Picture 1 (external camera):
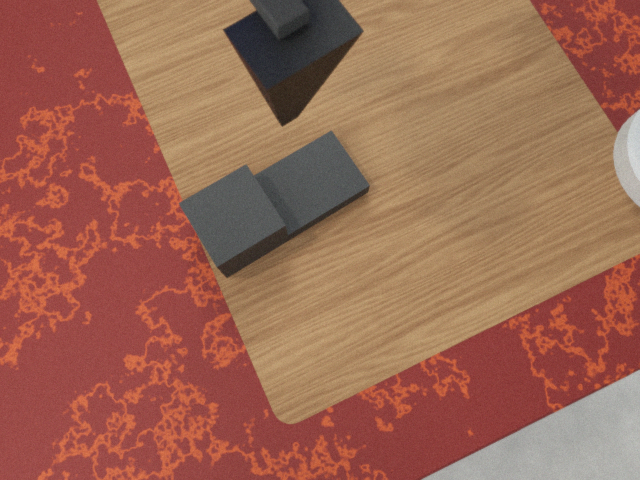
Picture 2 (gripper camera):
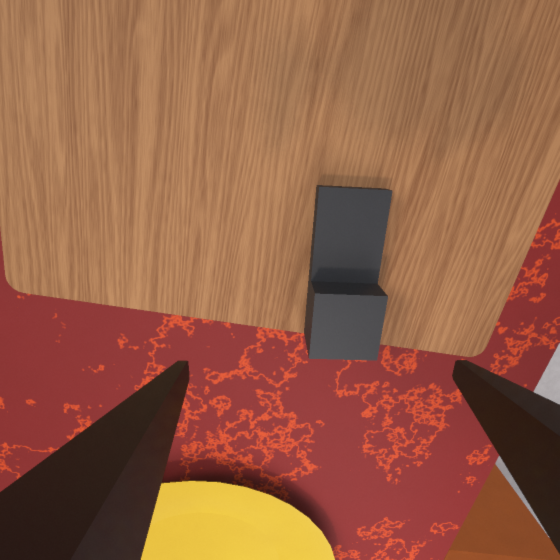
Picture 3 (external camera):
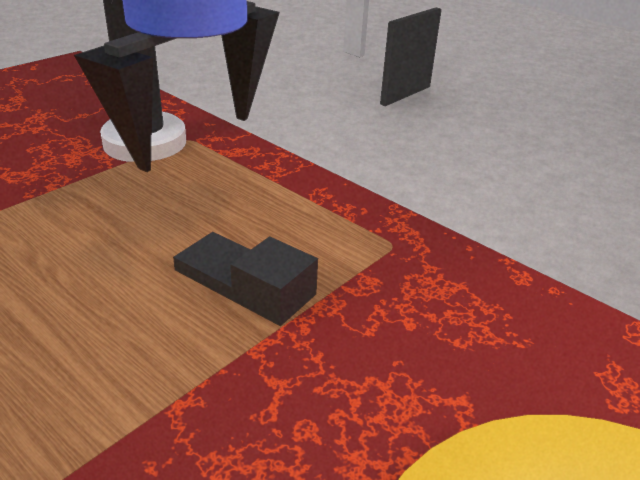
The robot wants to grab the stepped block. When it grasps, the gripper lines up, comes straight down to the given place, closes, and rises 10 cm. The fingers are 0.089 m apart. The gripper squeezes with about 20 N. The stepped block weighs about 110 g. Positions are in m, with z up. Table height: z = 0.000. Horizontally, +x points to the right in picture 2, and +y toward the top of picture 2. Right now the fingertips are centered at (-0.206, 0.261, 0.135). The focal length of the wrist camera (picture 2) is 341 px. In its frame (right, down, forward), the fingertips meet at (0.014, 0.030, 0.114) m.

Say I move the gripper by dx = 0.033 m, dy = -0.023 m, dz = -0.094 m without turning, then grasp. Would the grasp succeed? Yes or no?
No

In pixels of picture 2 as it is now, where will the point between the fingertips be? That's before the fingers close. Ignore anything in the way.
(352, 310)

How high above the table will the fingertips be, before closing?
0.042 m
